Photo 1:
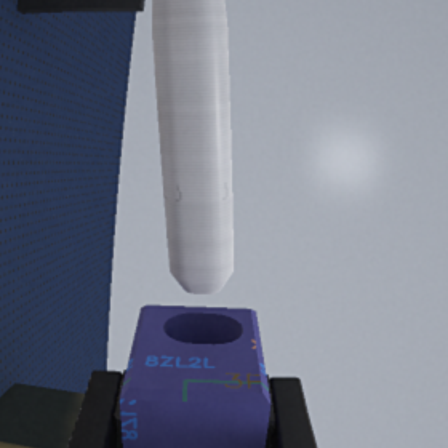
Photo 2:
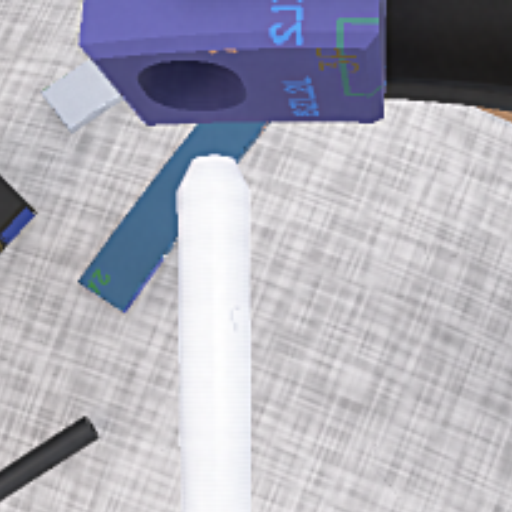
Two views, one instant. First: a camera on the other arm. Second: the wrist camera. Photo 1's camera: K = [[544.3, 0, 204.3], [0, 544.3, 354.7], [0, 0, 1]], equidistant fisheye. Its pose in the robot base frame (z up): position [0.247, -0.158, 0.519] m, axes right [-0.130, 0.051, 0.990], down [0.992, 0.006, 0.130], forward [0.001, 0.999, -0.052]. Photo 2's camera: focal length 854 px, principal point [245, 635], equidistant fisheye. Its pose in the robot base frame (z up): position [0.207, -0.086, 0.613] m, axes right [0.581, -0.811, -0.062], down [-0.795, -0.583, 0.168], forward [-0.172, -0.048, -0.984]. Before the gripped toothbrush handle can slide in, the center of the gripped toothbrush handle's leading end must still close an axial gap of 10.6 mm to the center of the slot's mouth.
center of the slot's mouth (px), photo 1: [203, 327]
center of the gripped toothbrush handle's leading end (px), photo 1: [202, 287]
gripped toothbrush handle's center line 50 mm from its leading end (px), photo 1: [189, 17]
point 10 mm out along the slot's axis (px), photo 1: [205, 283]
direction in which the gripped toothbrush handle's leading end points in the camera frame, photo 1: [0.04, 0.82, 0.57]
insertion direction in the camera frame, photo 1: [-0.04, 0.84, 0.54]
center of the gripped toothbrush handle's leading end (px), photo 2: [213, 163]
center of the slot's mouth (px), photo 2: [192, 87]
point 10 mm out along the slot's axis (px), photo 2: [188, 158]
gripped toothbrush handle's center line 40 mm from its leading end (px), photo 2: [216, 480]
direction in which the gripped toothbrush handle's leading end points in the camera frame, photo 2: [-0.01, -0.96, -0.28]
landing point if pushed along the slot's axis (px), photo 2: [218, 87]
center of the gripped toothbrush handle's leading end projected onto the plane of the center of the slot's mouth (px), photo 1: [200, 335]
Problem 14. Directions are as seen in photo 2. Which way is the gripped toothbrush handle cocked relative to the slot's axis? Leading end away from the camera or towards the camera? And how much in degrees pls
towards, 4°
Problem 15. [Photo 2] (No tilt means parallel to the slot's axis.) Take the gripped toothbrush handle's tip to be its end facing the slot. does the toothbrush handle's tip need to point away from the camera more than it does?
yes
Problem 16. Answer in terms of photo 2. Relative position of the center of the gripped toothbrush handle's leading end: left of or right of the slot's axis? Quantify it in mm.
right, 3 mm
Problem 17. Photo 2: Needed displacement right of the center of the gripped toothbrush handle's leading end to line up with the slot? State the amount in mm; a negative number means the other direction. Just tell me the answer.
-3
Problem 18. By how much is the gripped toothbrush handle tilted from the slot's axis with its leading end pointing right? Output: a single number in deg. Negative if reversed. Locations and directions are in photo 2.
-4
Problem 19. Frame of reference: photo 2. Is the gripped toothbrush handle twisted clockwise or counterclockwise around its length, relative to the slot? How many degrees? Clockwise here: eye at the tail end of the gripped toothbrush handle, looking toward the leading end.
clockwise, 11°
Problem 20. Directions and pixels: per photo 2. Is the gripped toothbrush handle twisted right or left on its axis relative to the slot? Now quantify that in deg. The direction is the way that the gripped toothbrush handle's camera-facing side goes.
right, 11°
